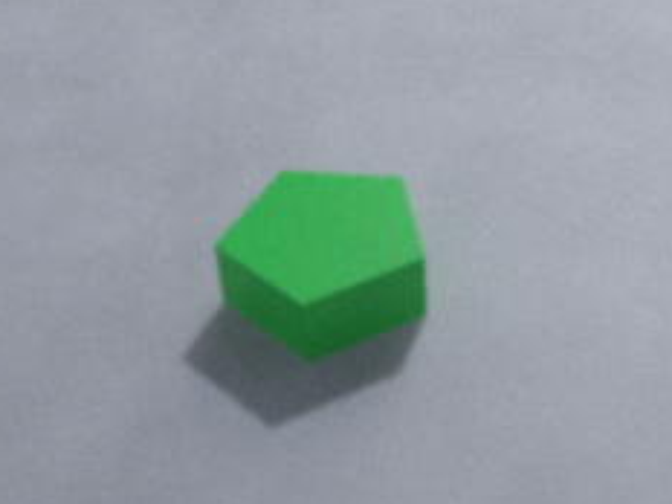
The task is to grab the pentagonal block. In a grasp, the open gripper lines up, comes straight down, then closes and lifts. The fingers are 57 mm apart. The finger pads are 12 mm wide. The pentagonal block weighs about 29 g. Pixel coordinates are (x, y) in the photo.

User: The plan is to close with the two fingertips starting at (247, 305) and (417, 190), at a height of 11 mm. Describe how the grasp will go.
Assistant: It's held firmly, and lifts cleanly.
